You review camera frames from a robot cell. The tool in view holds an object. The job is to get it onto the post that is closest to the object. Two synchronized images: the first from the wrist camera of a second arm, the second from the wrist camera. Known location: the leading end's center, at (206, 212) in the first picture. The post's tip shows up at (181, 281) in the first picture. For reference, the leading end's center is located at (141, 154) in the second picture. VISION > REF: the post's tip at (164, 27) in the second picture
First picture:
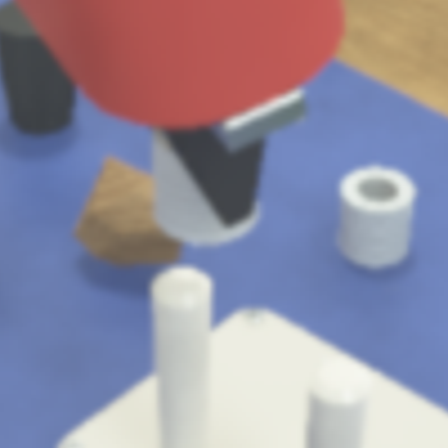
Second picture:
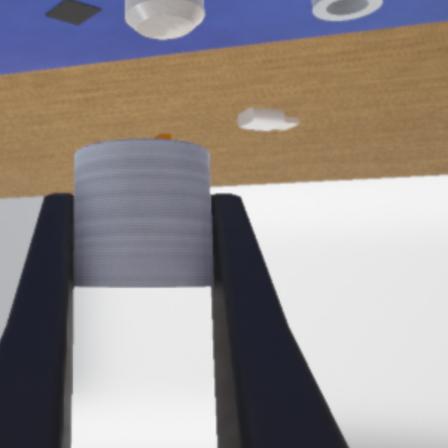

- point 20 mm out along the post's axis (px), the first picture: (180, 211)
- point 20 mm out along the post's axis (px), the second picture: (167, 143)
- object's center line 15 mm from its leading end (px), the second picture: (142, 244)
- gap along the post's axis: 20.9 mm
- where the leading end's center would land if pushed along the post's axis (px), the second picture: (140, 38)
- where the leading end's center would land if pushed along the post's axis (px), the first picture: (206, 286)

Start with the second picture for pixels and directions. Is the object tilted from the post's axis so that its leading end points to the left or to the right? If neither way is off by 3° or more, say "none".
none

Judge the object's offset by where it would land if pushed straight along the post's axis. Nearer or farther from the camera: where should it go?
nearer

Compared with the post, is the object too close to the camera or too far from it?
Too far
